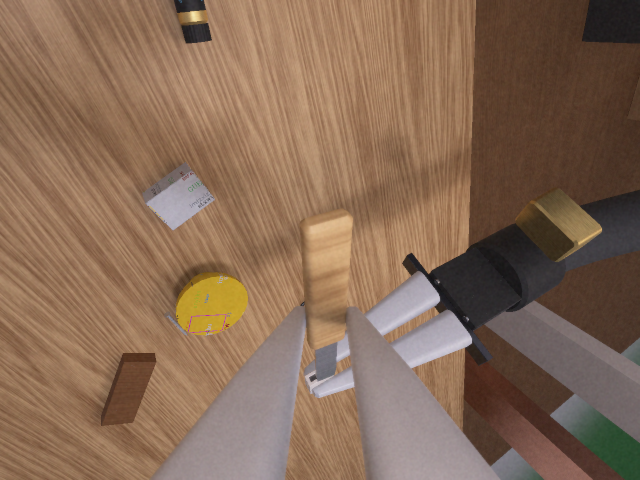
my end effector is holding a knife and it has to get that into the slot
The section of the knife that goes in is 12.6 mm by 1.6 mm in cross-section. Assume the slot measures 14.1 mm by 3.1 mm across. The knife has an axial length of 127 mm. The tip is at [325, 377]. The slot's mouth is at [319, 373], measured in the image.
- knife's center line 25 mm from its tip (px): [325, 357]
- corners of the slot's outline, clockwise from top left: [308, 377], [328, 365], [330, 370], [311, 381]
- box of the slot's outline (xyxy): [308, 365, 330, 381]
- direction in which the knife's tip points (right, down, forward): [0.01, 0.72, 0.69]
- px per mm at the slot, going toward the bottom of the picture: 1.7
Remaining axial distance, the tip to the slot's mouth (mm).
Unclear when looking along the axis: roughly 0 to 19 mm. A side view would settle it.
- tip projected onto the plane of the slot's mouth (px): [325, 379]
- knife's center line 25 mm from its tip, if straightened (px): [326, 370]
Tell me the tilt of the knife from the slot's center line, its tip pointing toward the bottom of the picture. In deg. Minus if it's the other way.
17
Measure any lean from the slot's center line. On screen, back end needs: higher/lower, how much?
Lower, 17°
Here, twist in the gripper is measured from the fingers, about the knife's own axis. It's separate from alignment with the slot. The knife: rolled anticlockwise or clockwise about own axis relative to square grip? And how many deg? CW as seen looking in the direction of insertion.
anticlockwise, 23°
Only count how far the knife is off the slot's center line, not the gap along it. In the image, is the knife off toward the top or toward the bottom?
Bottom
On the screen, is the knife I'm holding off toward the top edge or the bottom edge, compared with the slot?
bottom
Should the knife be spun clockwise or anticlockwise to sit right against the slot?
anticlockwise
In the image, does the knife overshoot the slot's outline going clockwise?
Yes.
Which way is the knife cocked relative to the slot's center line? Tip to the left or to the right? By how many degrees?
right, 1°
